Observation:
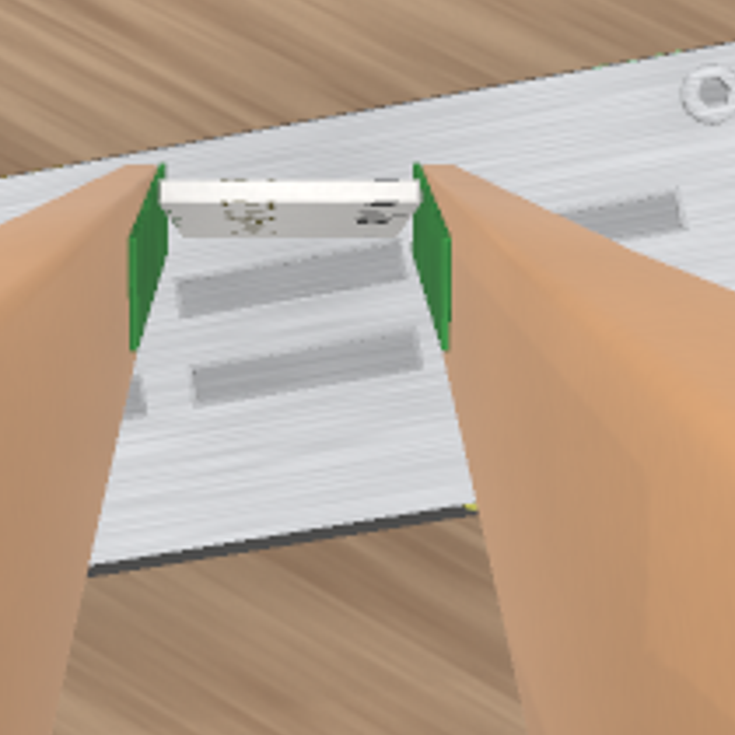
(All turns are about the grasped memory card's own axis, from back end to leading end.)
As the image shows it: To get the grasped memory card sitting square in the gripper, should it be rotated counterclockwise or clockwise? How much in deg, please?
0.0°
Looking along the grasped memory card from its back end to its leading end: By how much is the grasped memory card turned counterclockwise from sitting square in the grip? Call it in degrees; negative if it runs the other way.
0.0
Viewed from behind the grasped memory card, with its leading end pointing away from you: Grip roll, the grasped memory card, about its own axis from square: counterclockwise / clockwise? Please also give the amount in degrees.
0.0°
